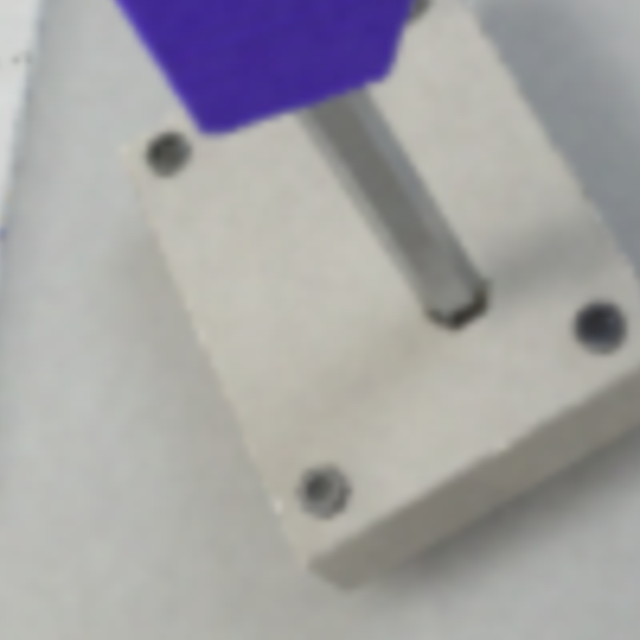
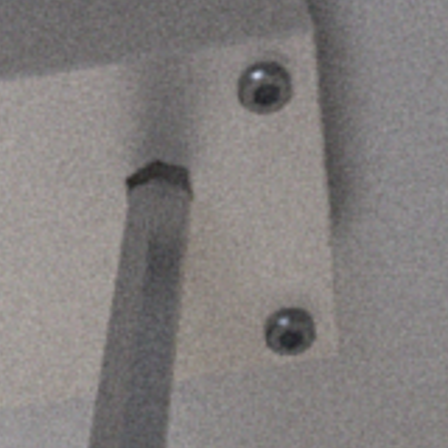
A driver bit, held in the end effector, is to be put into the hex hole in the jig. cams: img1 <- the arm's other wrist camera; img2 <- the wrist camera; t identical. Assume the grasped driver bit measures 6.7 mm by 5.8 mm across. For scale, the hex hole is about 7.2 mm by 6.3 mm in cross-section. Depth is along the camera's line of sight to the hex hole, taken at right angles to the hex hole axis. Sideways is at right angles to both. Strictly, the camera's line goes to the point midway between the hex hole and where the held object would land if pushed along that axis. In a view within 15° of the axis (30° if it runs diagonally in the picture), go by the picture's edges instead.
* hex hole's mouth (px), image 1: [457, 298]
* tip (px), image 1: [450, 291]
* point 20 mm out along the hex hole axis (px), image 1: [382, 215]
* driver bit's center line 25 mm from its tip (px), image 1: [348, 130]
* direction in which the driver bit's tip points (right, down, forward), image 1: [0.36, 0.45, 0.81]
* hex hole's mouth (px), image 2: [159, 189]
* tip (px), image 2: [160, 202]
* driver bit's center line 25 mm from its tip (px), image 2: [133, 402]
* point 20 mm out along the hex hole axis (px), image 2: [191, 350]
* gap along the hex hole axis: 2 mm
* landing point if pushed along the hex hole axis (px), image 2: [158, 189]
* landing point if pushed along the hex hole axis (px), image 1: [456, 297]
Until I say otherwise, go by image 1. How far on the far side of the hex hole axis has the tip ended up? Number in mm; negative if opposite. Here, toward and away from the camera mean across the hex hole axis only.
0
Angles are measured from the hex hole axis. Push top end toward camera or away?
toward
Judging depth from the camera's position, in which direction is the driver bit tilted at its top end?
Away from the camera's position
